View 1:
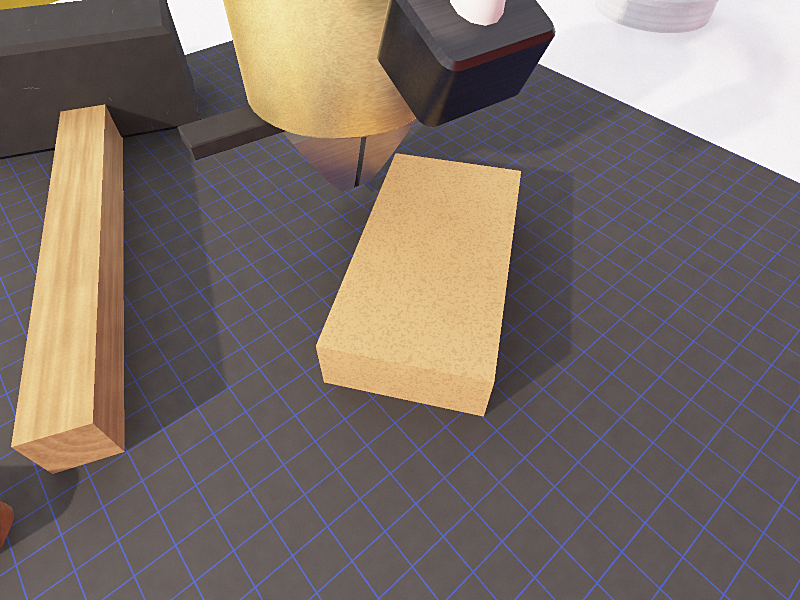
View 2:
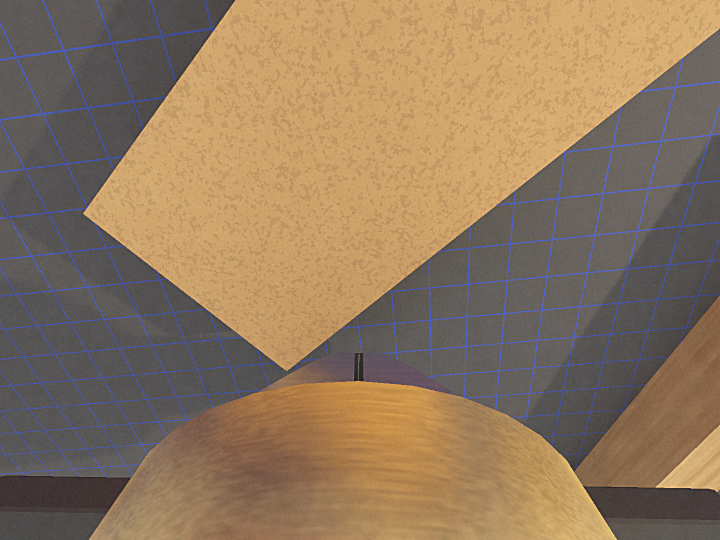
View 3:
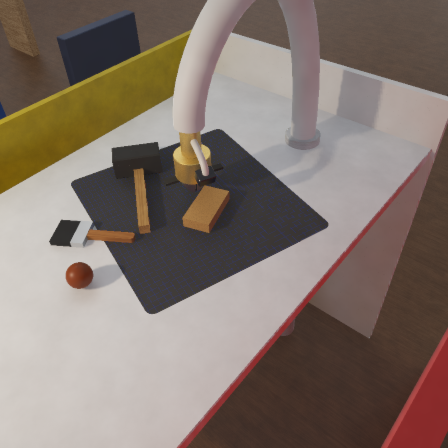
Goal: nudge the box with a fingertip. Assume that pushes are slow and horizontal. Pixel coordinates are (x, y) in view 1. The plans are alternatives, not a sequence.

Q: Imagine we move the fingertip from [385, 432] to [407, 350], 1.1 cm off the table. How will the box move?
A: It slides along with almost no turn.

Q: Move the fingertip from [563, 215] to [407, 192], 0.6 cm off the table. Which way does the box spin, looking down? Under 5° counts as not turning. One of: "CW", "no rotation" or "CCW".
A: CCW

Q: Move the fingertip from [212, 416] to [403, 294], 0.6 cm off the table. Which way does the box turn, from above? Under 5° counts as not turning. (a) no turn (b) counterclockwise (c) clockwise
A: b

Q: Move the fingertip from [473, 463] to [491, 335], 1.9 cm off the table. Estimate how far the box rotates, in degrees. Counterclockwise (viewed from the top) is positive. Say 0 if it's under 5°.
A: 14

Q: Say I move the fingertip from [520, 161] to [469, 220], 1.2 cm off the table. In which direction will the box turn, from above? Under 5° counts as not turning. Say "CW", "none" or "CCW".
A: none
